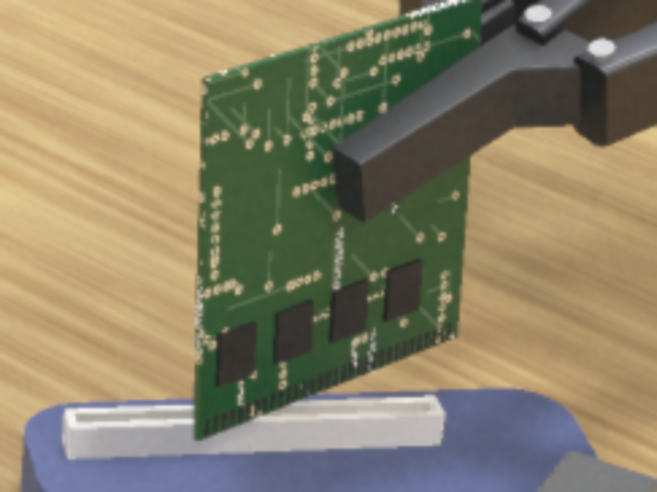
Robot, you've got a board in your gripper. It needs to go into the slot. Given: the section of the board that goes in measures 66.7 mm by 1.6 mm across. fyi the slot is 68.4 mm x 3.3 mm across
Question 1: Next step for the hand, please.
Tilt the board's rear end 4 degrees right and 4 degrees to the near side, pivoting on its bottom. Turn it 31 degrees clockwise, as seen from its rear end. Move the board 12.9 mm left and 3.3 mm to the far side. Then slide it straight in.
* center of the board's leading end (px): (329, 387)
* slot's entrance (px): (256, 410)
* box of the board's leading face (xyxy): [197, 337, 453, 440]
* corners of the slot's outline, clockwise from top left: (74, 412), (430, 399), (435, 409), (77, 421)
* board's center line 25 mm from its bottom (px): (335, 261)
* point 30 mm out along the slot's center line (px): (273, 268)
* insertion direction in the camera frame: [-0.06, 0.82, 0.57]
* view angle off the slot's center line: 59 degrees
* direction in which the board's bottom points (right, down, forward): [0.01, 0.87, 0.50]
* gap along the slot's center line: 8.8 mm
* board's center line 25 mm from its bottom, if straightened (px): (345, 266)
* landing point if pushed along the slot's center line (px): (324, 428)
